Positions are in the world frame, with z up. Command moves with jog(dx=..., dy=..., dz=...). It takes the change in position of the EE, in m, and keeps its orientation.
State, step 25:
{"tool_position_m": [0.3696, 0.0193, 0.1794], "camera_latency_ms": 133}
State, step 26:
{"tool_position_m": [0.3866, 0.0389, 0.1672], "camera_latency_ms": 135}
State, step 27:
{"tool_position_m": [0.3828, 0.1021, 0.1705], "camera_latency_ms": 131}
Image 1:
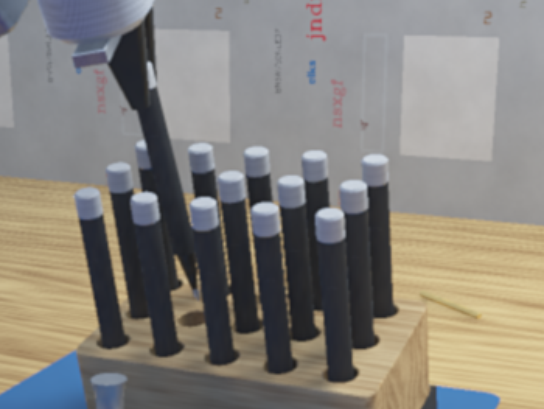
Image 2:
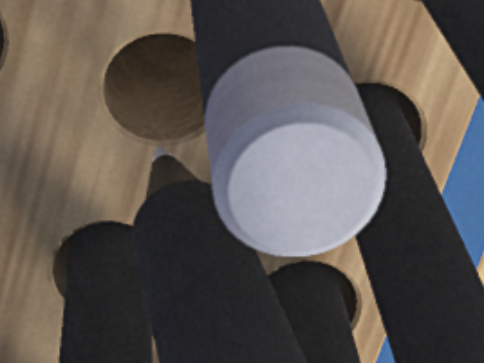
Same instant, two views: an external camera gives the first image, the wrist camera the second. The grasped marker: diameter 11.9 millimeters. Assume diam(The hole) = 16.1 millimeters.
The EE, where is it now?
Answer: [0.3828, 0.1021, 0.1705]
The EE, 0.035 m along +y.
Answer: jog(dx=0.0000, dy=0.0350, dz=0.0000)
